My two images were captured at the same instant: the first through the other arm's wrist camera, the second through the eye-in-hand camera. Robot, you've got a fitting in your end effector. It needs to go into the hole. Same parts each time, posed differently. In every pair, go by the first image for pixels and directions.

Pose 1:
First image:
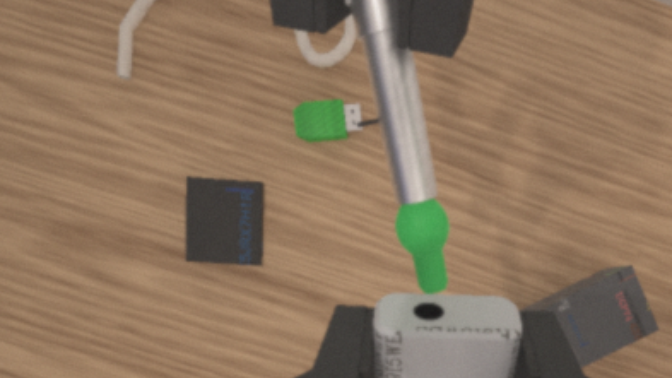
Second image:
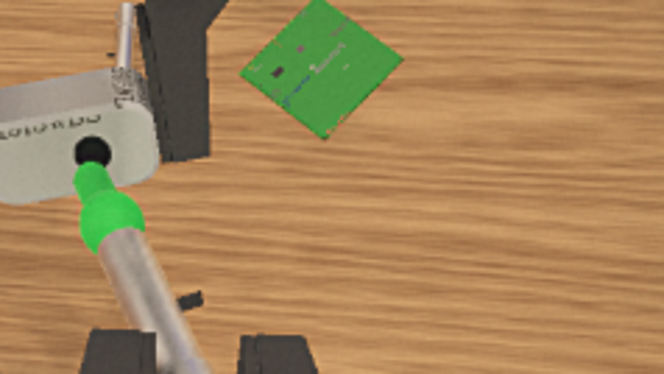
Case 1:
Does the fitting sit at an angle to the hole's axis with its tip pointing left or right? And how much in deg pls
14° right

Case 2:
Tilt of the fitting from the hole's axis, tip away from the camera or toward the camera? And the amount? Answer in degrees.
15° toward

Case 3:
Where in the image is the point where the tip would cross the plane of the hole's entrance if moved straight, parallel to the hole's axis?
[433, 308]

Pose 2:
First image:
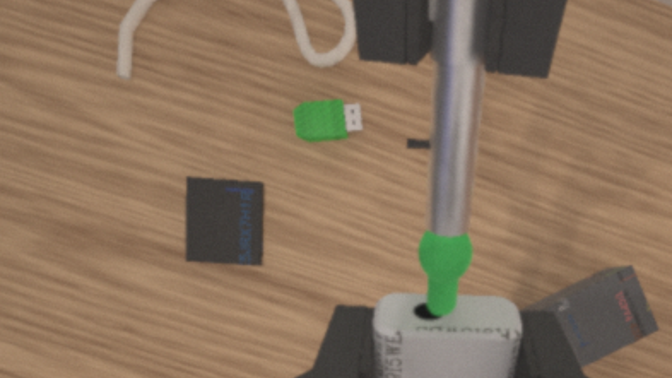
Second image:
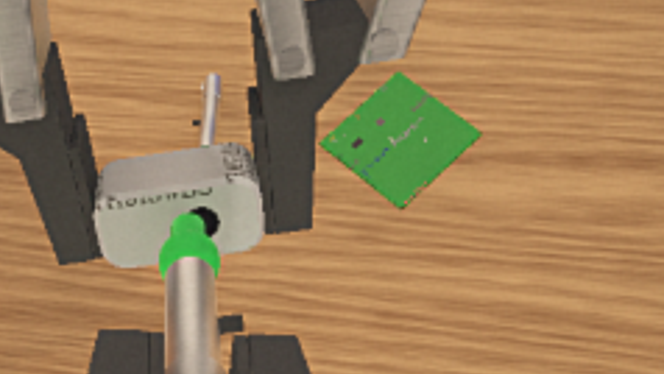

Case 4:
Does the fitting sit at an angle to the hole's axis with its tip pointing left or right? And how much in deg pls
0°

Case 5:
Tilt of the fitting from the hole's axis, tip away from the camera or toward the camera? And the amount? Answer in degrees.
1° toward

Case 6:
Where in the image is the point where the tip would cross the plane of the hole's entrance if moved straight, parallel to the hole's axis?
[440, 313]

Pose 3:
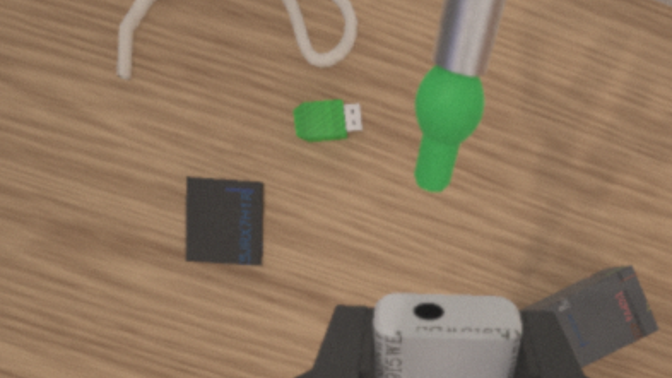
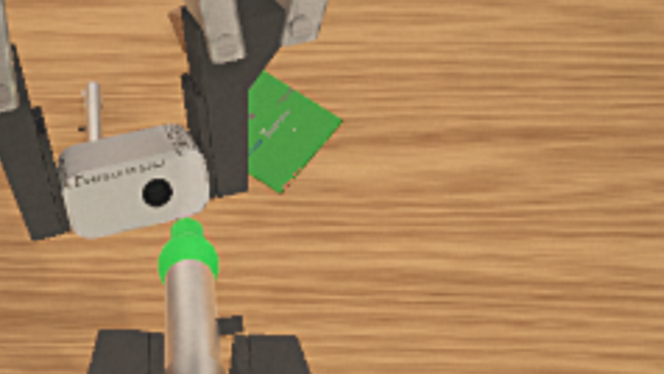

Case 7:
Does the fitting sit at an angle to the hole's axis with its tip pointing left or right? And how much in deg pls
10° left

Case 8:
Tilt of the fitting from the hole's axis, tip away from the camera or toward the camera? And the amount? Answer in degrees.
0°

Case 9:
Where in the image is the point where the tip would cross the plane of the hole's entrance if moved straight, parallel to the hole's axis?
[423, 327]
